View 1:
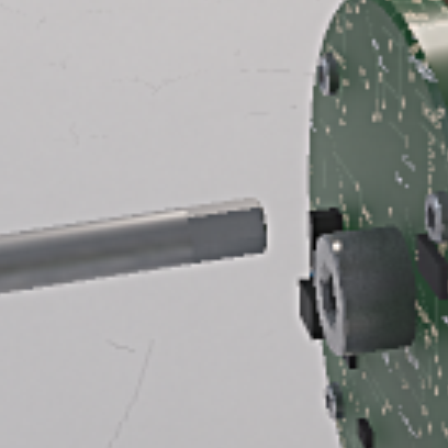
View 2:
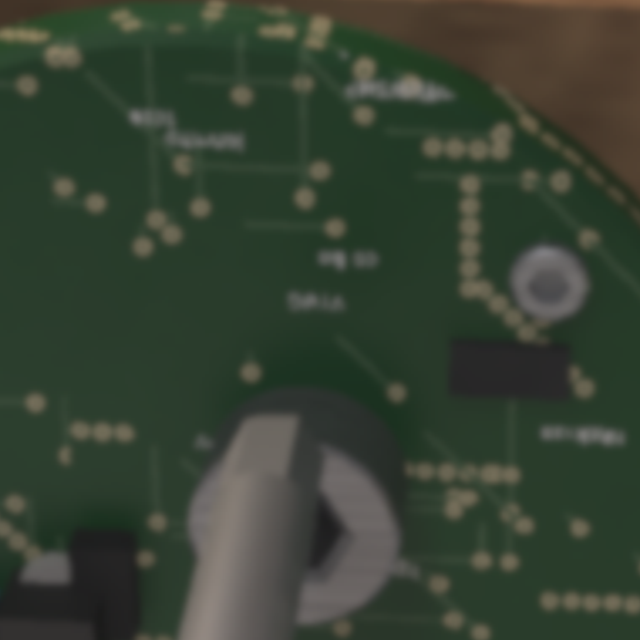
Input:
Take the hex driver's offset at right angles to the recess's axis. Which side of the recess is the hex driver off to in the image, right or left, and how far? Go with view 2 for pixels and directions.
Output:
Left, 2.8 mm

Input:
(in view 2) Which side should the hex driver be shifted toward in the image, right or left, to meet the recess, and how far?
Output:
Right, 2.8 mm

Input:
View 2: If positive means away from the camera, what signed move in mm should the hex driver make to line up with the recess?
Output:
+11.5 mm

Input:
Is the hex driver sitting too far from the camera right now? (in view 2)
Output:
No

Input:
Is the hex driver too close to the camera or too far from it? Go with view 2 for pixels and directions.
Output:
Too close
